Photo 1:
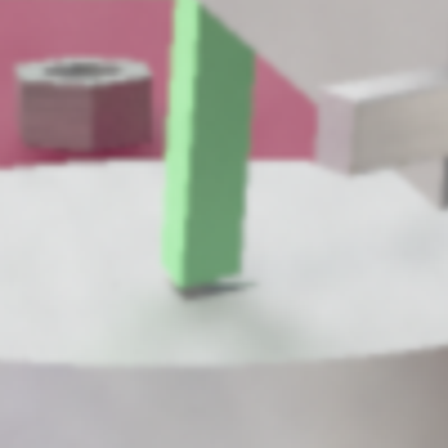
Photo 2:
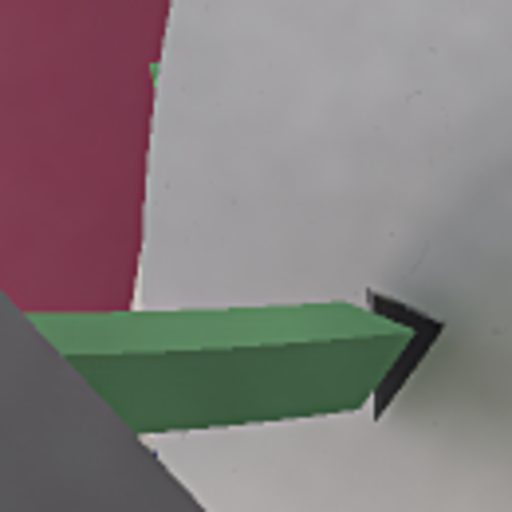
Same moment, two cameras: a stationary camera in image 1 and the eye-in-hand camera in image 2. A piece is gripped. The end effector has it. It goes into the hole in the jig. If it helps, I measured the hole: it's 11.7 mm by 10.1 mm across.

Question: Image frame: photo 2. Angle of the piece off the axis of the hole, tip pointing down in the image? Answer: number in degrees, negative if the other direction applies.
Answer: -4

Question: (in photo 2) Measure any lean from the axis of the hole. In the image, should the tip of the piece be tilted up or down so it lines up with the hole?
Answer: down

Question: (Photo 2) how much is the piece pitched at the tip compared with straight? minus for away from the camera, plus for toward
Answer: -5°

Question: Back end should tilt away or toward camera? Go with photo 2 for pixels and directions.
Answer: away
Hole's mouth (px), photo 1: (204, 287)
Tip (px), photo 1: (193, 275)
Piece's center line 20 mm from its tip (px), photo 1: (203, 122)
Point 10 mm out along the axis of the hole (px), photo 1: (202, 210)
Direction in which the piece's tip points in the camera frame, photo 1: [-0.11, 0.94, 0.33]
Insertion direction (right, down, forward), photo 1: [-0.02, 0.96, 0.27]
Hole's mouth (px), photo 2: (395, 344)
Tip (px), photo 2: (373, 347)
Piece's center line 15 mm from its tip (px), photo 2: (244, 359)
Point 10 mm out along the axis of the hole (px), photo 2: (309, 343)
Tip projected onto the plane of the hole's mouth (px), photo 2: (387, 347)
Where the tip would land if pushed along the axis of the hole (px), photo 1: (194, 288)
